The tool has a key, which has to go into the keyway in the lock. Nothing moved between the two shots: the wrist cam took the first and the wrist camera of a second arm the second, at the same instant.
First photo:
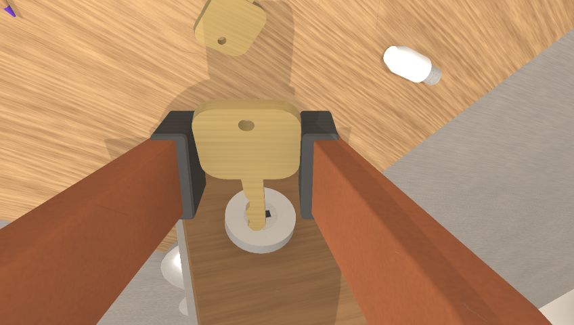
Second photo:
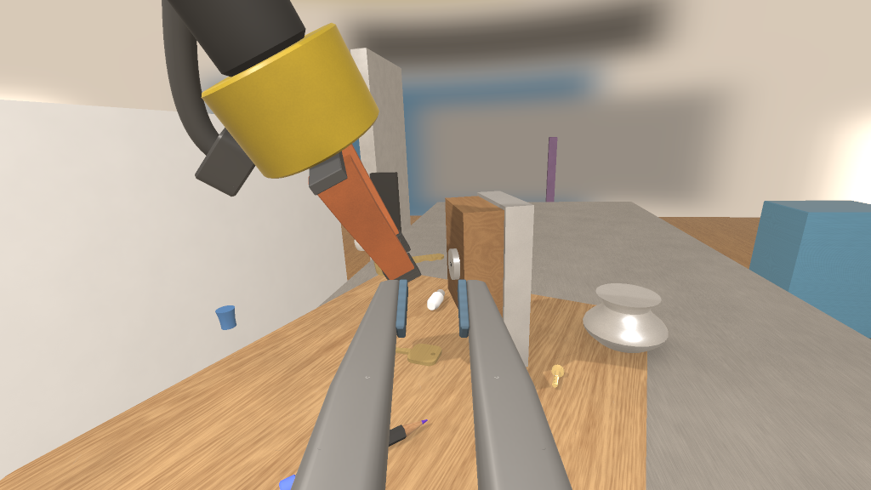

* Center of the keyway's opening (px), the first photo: (260, 214)
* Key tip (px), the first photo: (256, 227)
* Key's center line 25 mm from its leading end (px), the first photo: (252, 182)
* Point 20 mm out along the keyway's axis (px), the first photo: (265, 180)
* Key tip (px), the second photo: (443, 256)
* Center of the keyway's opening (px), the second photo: (451, 264)
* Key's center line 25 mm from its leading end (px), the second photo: (413, 260)
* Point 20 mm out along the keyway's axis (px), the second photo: (427, 266)
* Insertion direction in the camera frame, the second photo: [0.99, -0.08, 0.14]
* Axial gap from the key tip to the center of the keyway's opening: 7 mm
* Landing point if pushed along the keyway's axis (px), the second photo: (451, 255)
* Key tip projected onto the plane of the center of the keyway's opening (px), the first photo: (255, 237)

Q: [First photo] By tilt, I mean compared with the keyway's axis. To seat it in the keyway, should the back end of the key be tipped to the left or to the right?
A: right

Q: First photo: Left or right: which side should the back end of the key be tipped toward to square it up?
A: Right

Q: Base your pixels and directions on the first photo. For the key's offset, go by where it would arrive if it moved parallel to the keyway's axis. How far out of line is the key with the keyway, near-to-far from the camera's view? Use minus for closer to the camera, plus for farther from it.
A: -10 mm

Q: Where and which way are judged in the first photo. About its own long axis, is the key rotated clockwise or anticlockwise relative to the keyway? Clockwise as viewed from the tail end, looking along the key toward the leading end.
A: Clockwise

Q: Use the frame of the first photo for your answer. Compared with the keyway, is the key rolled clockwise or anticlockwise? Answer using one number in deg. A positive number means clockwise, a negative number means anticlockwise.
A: 16

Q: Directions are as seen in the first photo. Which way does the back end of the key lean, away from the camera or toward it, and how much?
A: Toward the camera, 2 degrees.

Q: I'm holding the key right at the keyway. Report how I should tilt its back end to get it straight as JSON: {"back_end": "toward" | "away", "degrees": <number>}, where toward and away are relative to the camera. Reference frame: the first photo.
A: {"back_end": "away", "degrees": 2}

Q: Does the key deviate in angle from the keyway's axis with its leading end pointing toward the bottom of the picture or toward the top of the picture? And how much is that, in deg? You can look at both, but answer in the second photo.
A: 2° up

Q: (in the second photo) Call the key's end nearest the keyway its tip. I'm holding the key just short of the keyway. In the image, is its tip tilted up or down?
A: Up

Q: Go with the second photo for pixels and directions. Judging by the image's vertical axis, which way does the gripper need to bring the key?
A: Down

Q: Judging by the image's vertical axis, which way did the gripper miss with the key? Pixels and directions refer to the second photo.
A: Up

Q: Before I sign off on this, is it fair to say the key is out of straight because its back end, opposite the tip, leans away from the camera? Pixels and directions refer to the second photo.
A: No
